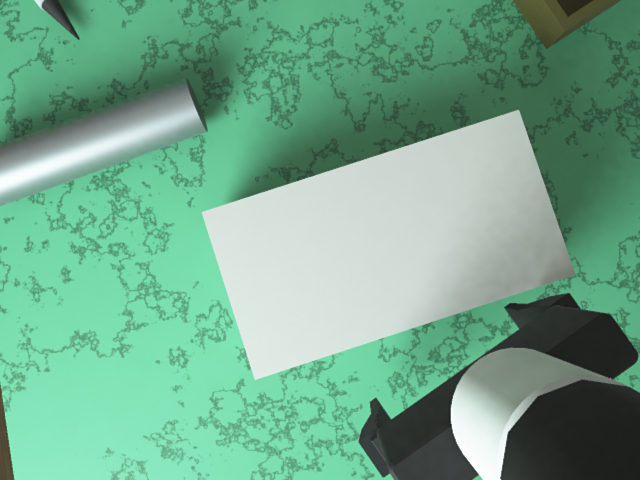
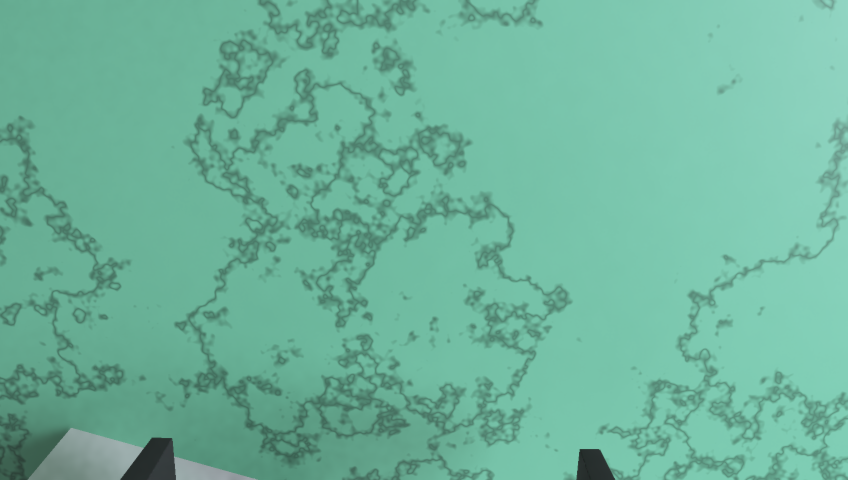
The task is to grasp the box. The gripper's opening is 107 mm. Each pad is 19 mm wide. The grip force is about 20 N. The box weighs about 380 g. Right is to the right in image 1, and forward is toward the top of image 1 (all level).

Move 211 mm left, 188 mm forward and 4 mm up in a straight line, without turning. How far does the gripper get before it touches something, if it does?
About 9 mm
